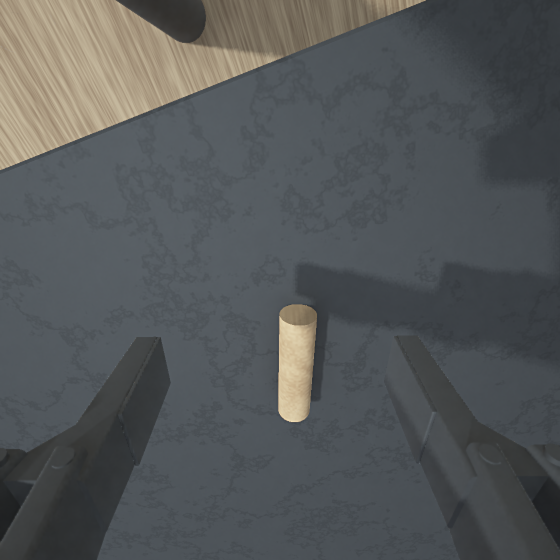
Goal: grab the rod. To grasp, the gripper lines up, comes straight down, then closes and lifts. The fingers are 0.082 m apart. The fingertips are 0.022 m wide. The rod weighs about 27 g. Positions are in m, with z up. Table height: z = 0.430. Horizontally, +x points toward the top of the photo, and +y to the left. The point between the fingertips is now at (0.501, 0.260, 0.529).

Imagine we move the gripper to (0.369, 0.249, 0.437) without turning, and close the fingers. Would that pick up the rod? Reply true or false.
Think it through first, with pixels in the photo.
Open fingertips: (240, 405) and (340, 404)
Their height above the table: 0.007 m
Way in: clear.
The fingers overlap it by 0.018 m from their tips.
Width at the pads: 0.024 m
Once gripped, the pads press on it head-on.
Weight: about 27 g
Center of mass: (295, 365), 0.043 m horizontally from the middle of where it's gripped
The pads can hold that.
Answer: true
